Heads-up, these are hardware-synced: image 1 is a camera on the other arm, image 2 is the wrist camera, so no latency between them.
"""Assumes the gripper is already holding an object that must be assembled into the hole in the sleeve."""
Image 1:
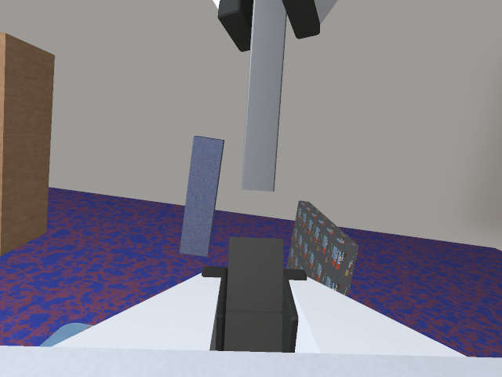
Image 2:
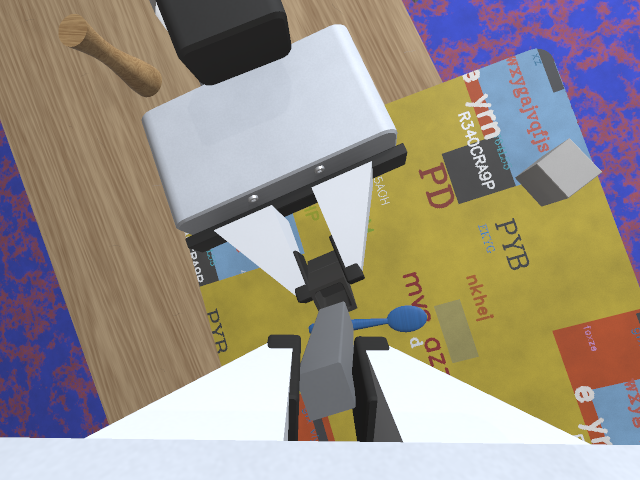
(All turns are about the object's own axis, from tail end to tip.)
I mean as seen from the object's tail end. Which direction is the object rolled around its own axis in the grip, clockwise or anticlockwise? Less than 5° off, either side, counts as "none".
Anticlockwise

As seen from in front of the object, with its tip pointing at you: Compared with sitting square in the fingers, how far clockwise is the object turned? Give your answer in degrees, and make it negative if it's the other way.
+21

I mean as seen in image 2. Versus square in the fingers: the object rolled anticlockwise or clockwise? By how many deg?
21° anticlockwise
